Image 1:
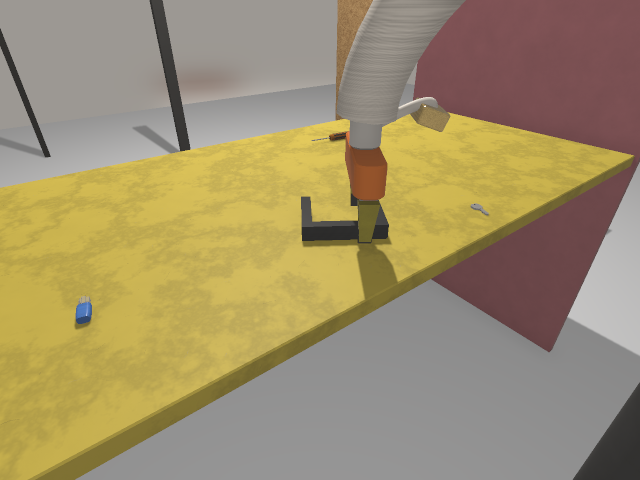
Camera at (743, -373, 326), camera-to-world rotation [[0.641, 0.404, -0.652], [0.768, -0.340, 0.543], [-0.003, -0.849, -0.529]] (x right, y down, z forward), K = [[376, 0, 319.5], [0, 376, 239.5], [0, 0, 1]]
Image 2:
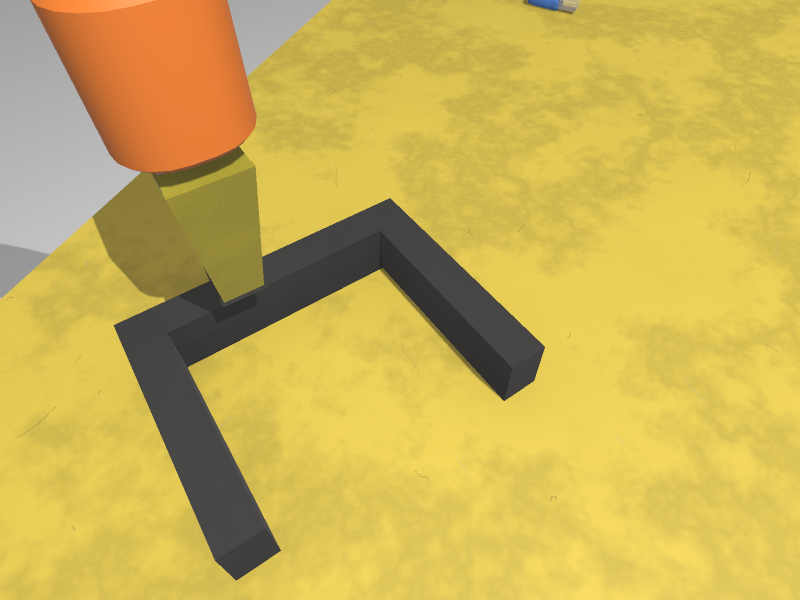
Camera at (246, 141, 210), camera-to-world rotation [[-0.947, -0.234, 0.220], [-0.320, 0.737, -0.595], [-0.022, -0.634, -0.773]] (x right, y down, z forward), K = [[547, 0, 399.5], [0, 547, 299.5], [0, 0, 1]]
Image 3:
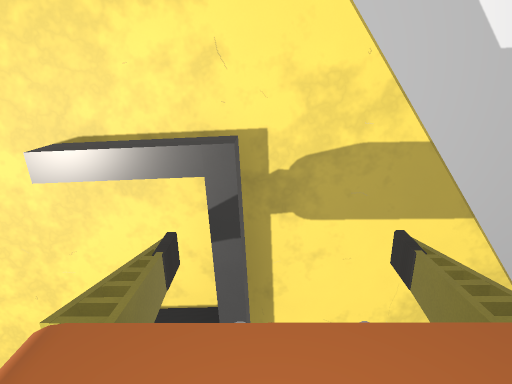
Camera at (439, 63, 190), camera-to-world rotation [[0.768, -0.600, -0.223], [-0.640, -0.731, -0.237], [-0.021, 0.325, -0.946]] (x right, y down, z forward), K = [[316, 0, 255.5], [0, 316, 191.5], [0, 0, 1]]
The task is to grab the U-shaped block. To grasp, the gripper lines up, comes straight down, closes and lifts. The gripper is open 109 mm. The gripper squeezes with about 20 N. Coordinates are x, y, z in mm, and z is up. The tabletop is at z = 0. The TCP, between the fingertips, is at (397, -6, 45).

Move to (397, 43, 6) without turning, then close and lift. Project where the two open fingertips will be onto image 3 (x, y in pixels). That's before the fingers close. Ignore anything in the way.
(139, 159) and (321, 157)

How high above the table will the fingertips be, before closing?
6 mm

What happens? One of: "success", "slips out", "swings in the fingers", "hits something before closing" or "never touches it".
hits something before closing
